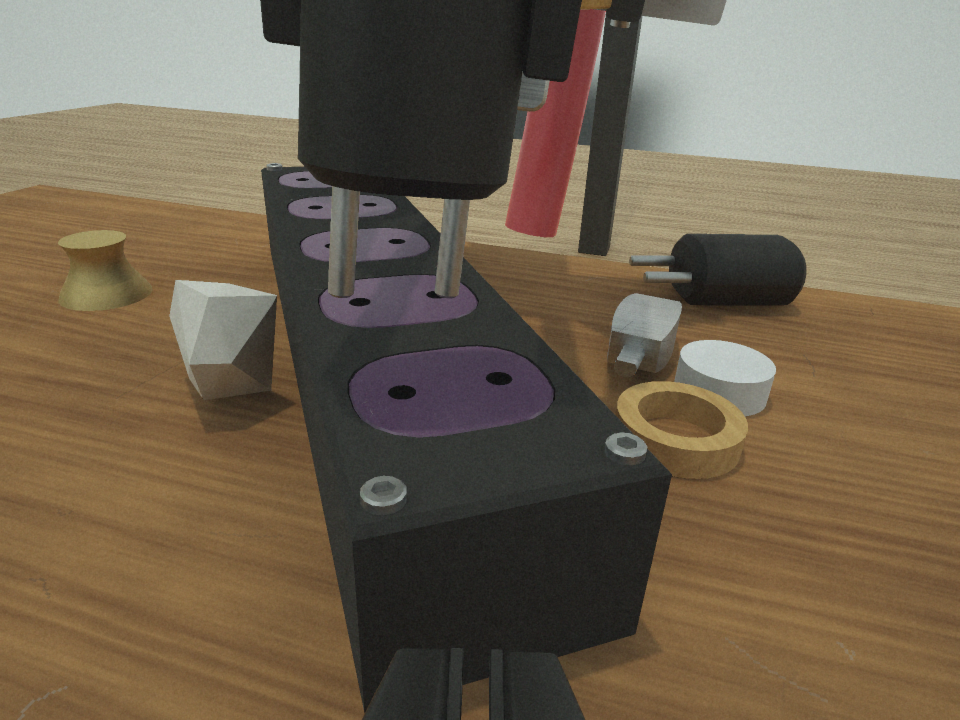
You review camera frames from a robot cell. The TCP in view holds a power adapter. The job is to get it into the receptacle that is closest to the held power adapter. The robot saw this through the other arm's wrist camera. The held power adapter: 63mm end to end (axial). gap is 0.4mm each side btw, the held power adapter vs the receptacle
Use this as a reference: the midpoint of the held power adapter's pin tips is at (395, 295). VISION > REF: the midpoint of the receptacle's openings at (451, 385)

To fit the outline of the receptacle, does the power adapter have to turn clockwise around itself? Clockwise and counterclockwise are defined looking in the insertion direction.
yes
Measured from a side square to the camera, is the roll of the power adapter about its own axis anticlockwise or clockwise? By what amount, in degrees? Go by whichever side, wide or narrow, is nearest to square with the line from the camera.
anticlockwise, 17 deg
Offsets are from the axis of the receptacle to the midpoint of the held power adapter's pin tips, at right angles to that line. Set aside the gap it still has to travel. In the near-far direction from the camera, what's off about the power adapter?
It's too far from the camera.
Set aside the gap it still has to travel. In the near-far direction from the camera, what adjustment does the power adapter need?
Move it nearer the camera.
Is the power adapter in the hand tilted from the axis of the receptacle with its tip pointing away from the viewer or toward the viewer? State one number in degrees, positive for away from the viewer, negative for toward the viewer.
-6
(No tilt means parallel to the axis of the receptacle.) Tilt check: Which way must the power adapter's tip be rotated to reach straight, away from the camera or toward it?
The tip must be rotated 6° away from the camera.
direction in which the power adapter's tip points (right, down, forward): [-0.13, 0.92, 0.37]
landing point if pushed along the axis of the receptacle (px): (397, 382)
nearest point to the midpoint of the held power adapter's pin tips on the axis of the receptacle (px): (453, 297)
